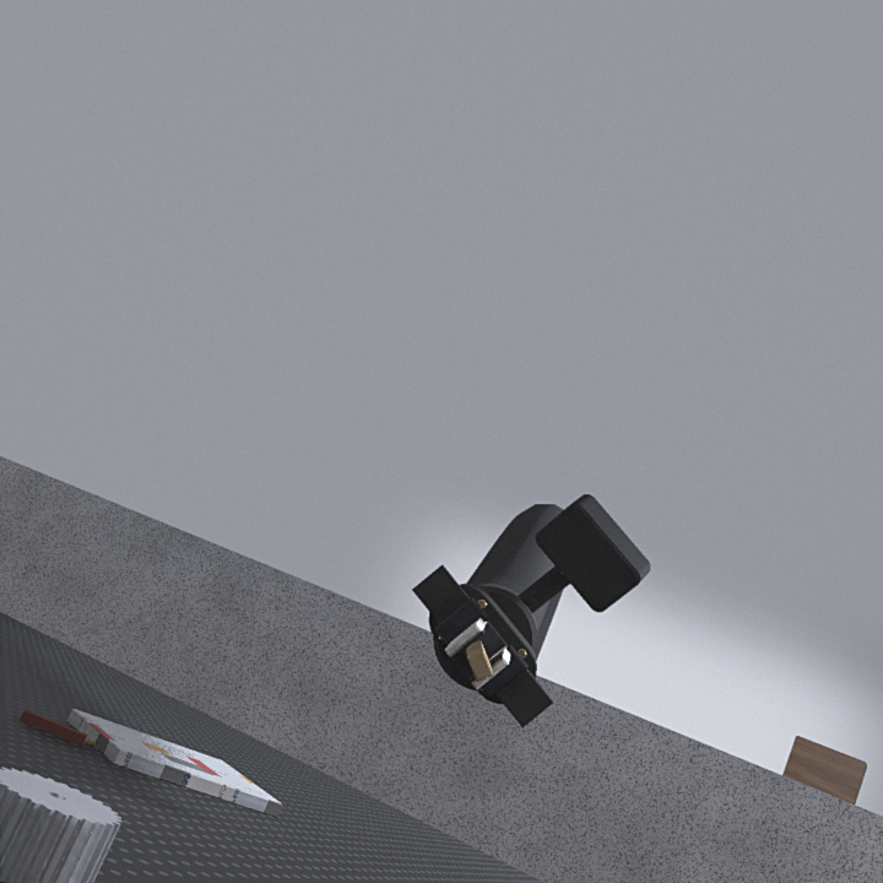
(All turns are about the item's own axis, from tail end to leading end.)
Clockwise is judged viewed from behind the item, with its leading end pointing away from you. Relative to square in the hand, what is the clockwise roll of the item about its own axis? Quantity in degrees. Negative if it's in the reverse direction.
-17
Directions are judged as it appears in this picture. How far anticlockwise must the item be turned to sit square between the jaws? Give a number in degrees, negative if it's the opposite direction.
17
